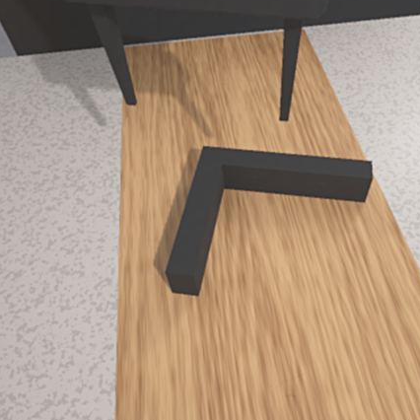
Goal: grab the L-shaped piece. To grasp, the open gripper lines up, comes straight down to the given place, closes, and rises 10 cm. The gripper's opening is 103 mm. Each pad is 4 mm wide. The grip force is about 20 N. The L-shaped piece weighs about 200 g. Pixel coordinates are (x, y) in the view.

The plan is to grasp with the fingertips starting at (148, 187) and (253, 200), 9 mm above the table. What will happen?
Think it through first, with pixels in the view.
Way in: clear.
The fingers overlap it by 25 mm from their tips.
Width at the pads: 22 mm
Once gripped, the pads press on it head-on.
Weight: about 200 g
Center of mass: (249, 194), 40 mm horizontally from the middle of where it's gripped
The pads can hold that.
Answer: It's held firmly, and lifts cleanly.
